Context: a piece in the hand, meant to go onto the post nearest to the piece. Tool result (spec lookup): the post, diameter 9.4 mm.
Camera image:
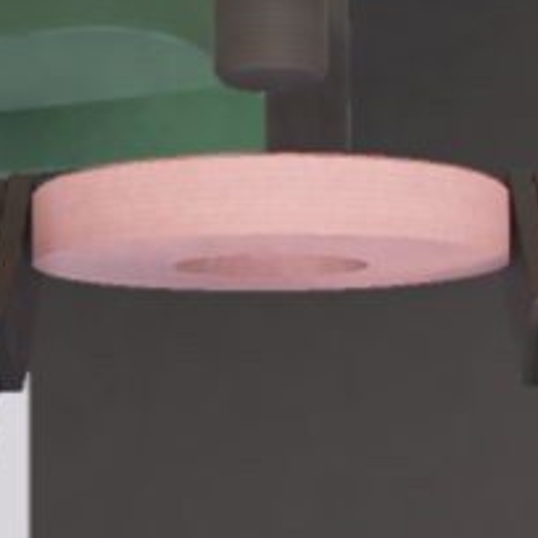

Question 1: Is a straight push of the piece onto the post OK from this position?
Yes. It's lined up and straight, so push it straight on.
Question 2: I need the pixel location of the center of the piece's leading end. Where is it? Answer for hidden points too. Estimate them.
(270, 198)
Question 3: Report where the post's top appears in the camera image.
(270, 80)
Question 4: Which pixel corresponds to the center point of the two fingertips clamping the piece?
(270, 210)
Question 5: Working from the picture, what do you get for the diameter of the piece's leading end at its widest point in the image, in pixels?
473 px
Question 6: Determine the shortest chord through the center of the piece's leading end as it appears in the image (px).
78 px
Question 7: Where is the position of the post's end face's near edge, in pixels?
(270, 68)
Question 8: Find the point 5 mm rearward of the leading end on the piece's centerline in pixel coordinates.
(270, 260)
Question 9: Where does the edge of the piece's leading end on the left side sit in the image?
(35, 199)
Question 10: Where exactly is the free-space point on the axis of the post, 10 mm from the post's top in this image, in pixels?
(272, 201)
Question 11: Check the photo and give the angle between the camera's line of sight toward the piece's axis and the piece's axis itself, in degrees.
80.7°
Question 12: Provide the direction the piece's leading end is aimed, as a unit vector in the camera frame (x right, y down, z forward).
[-0.01, -1.00, 0.07]
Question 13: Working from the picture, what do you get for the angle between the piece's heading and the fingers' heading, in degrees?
43.8°
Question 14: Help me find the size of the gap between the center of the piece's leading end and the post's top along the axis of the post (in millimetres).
10 mm
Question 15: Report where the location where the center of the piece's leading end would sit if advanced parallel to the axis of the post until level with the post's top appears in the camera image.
(268, 75)
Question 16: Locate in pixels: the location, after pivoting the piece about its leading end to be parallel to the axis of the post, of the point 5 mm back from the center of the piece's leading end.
(271, 260)
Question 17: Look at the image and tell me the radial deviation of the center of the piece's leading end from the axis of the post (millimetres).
2 mm
